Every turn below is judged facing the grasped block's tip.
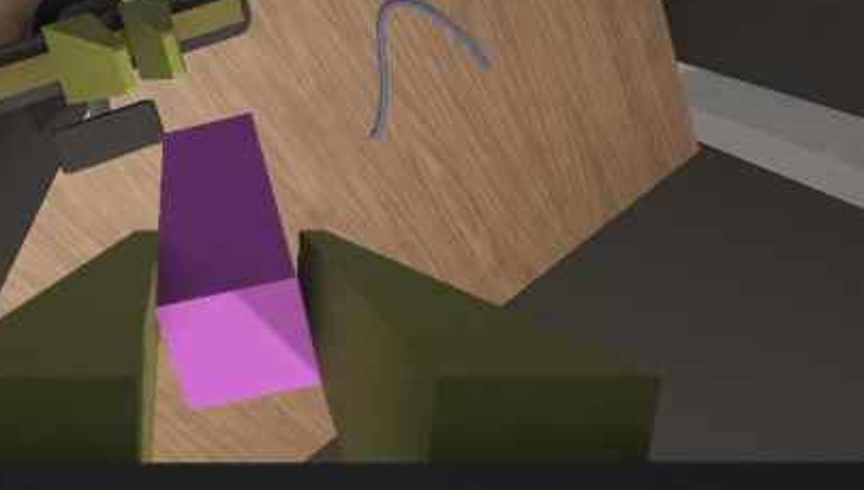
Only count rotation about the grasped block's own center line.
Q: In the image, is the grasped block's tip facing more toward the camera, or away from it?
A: Away

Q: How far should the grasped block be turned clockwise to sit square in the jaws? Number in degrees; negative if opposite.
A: -15
